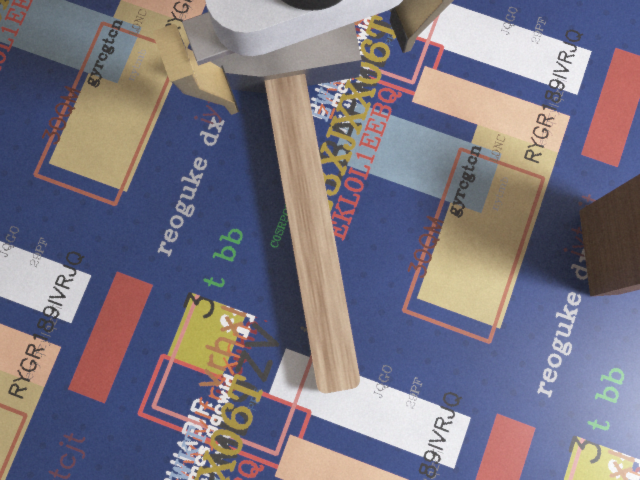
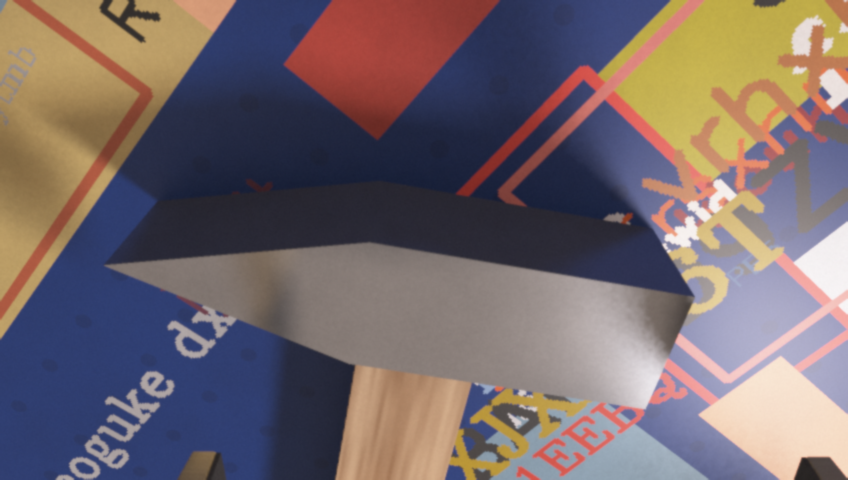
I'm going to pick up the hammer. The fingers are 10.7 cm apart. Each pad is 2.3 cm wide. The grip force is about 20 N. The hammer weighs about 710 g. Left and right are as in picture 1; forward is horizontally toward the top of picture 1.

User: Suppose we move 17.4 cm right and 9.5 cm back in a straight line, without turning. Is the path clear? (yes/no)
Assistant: yes
